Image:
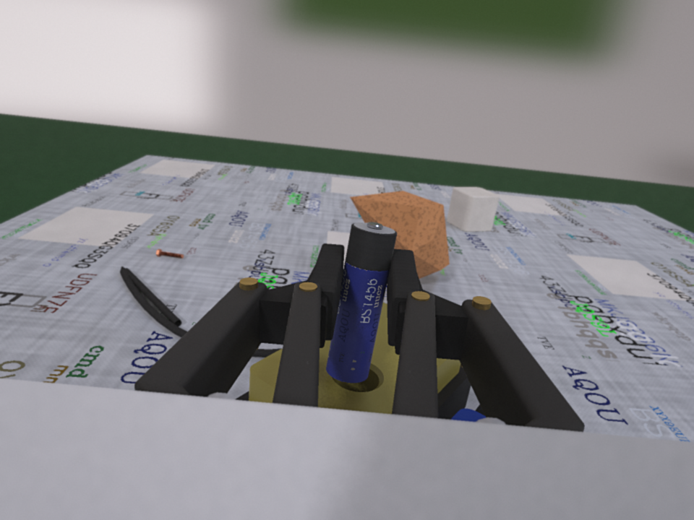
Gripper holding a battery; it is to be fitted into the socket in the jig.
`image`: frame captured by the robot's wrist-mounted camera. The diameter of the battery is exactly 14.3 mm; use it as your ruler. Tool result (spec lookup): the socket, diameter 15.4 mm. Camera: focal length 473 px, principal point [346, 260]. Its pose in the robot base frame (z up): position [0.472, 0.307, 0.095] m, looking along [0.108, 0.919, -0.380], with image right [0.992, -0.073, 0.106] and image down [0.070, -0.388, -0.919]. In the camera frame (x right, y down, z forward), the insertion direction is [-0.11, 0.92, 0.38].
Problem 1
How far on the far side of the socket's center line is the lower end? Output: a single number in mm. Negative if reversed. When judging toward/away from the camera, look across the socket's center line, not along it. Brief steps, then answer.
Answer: Lower end at [346, 372], socket at [357, 374]
Gap along the axis ≈ 2.3 mm
Pushed straight in, it lands at [346, 378]
Its miss has a component of 4.7 px towards the camera
Scale that way ≈ 1.78 px/mm
Offset = 4.7 / 1.78 = 2.6 mm
So: -2.6
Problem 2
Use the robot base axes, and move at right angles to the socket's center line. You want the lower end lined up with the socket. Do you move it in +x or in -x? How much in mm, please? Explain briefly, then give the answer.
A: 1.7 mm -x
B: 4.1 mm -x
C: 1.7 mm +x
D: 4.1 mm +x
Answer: Move right ≈ 3.7 mm, along [0.99, -0.16, 0.00]
Move away from the camera ≈ 2.7 mm, along [0.16, 0.99, 0.00]
x: 3.7 × 0.99 + 2.7 × 0.16 = 4.1 mm
So: D
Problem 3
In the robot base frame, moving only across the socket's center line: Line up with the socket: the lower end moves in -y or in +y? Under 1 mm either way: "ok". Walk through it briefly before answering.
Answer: Move right ≈ 3.7 mm, along [0.99, -0.16, 0.00]
Move away from the camera ≈ 2.7 mm, along [0.16, 0.99, 0.00]
y: 3.7 × -0.16 + 2.7 × 0.99 = 2.1 mm
So: +y
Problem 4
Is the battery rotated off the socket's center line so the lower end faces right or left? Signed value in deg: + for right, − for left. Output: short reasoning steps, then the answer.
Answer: Lower end at [346, 372]
50 mm back along its center line: [374, 227]
If it were straight, that would be at [364, 231]
The difference has a component of 8.9 px right
At about 3.33 px/mm, that's 8.9 / 3.33 = 2.7 mm
Its rear end leans asin(2.7 / 50) = 3° that way, so its lower end points left
So: -3
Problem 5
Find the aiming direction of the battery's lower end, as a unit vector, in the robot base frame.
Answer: [-0.07, -0.11, -0.99]
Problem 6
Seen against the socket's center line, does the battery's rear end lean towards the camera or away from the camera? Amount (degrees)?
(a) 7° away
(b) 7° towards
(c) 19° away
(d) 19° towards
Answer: a
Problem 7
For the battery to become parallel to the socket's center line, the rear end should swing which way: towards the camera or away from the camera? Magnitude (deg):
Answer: towards, 7°
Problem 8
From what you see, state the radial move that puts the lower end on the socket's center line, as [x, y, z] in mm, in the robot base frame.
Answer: [4.1, 2.0, 0.0]
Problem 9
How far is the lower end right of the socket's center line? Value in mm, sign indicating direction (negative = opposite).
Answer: -3.7
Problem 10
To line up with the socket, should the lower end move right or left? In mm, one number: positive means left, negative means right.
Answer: -3.7
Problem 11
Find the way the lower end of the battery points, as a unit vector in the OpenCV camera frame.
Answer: [-0.17, 0.95, 0.26]
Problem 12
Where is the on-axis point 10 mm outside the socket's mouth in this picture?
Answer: [360, 350]
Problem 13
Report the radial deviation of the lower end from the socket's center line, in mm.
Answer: 4.5 mm
